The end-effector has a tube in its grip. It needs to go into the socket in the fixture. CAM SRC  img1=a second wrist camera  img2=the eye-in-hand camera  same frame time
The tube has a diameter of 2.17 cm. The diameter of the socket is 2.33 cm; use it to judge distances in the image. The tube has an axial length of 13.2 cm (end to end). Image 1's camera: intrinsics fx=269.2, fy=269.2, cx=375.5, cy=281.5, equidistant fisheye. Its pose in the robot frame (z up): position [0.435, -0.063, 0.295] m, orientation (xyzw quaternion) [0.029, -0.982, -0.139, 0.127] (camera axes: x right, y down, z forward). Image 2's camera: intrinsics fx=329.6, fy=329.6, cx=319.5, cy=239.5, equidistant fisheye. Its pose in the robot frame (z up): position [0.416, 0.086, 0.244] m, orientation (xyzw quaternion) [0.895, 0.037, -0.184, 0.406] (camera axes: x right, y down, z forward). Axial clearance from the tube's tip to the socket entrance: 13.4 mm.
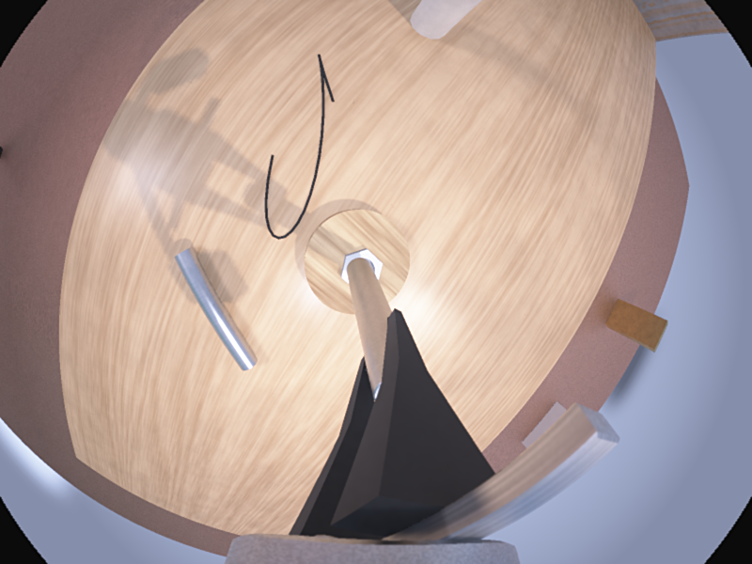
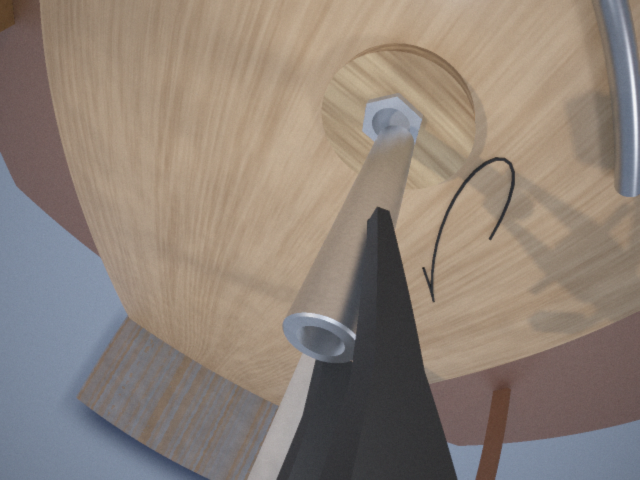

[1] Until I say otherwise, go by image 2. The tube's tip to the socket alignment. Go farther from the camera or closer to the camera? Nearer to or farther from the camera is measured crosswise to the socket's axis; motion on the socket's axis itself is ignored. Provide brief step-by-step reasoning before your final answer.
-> Image 2: leading end at (395, 143), socket at (390, 125)
Image 1: leading end at (359, 269), socket at (362, 270)
Let g be the gap along the axis, d the offset away from image 2's camera, and s the offset to the right in image 2
s ≈ 6.3 mm
In image 2 it looks 8.3 mm out along the axis: 0.49 g + 0.87 d - 0.03 s = 8.3
In image 1 it looks -2.0 mm out along the axis: 0.31 g - 0.5 d - 0.81 s = -2.0
Solving: g = 13.5 mm, d = 2.2 mm
So: Closer

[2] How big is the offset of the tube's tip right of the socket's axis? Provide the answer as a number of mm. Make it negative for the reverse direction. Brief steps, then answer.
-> Leading end at (395, 143), socket at (390, 125)
Gap along the axis ≈ 13.4 mm
Pushed straight in, it lands at (399, 132)
Its miss has a component of 10.6 px right
Scale that way ≈ 1.68 px/mm
Offset = 10.6 / 1.68 = 6.3 mm
So: 6.3

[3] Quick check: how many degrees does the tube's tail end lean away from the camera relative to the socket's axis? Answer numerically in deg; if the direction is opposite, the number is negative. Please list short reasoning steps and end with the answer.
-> If it were straight, the tube would be seen about 32° from end-on
It's seen about 23° from end-on
Its tail end leans 32 - 23 = 9° closer to the camera, so its leading end points farther from the camera
So: -9

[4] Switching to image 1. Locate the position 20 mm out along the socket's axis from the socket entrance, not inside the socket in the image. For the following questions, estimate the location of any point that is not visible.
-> (367, 276)

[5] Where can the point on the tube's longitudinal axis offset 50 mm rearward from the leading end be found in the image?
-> (368, 298)

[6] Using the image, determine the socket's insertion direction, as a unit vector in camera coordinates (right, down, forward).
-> [-0.24, -0.28, 0.93]

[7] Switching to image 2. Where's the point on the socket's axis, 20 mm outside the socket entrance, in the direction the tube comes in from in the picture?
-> (383, 141)

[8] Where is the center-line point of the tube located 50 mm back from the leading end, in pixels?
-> (380, 184)

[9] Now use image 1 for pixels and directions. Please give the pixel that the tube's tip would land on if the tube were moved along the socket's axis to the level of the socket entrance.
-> (356, 266)

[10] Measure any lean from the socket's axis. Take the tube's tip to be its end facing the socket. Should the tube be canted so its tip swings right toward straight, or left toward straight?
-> Left

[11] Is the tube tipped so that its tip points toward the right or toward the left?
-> Its tip points toward the right.
